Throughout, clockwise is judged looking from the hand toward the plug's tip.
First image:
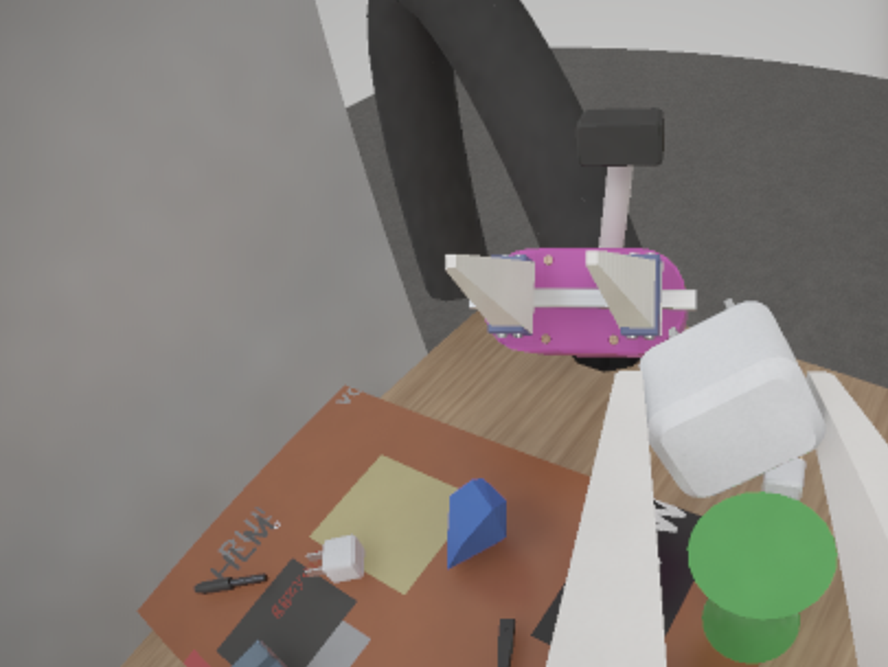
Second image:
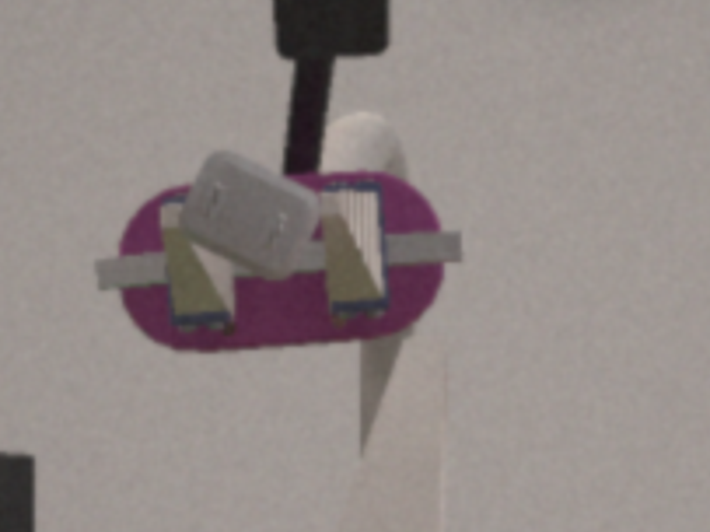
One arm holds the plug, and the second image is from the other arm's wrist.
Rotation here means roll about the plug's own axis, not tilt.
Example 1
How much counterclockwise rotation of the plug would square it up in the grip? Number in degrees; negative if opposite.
-31
